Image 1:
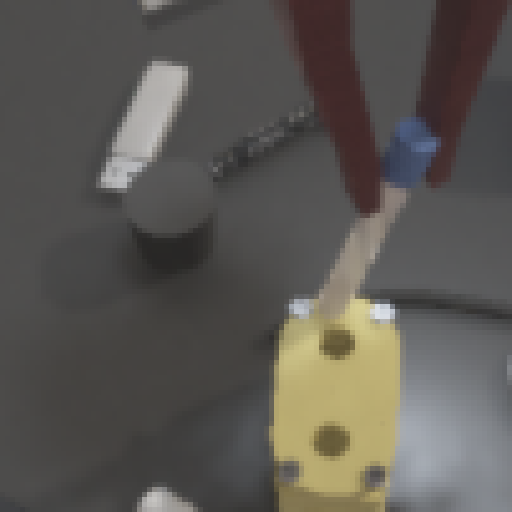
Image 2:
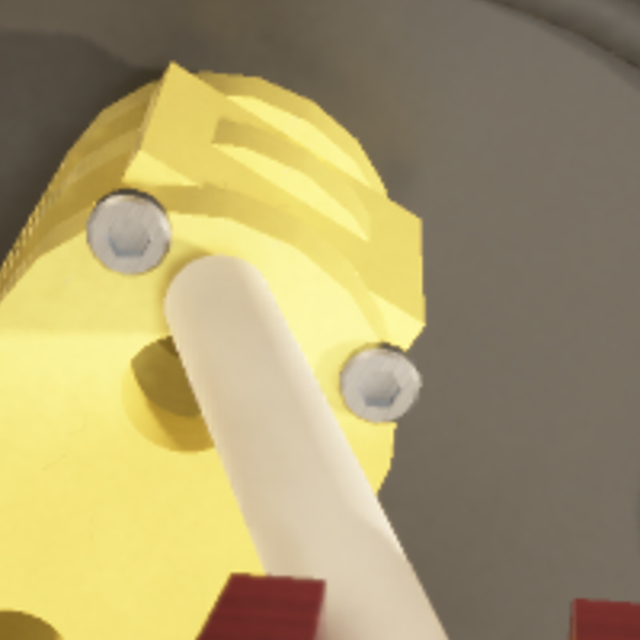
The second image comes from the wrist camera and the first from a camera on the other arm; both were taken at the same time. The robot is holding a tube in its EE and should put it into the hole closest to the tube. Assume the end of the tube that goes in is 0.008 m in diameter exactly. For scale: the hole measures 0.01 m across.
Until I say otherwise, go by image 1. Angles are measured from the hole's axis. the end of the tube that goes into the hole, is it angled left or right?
left
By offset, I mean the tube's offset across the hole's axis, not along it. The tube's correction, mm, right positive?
2 mm
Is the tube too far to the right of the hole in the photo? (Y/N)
N
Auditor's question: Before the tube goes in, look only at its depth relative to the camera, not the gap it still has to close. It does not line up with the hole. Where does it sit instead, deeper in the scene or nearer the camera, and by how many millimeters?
Deeper in the scene, 9 mm
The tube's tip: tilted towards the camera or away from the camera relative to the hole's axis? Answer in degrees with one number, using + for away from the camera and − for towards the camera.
-5
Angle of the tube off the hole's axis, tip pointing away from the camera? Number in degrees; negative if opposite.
-5
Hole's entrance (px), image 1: x=336, y=342
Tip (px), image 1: x=330, y=308
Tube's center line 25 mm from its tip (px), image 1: x=356, y=257
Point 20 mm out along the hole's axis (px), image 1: x=339, y=307
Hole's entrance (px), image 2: x=185, y=394
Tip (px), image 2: x=215, y=300
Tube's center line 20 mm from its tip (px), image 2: x=268, y=418
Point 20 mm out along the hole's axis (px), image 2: x=160, y=507
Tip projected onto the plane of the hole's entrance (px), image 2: x=218, y=287
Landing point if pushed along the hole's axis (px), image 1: x=330, y=313
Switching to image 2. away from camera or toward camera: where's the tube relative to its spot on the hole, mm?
toward camera, 9 mm
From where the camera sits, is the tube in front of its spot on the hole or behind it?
in front
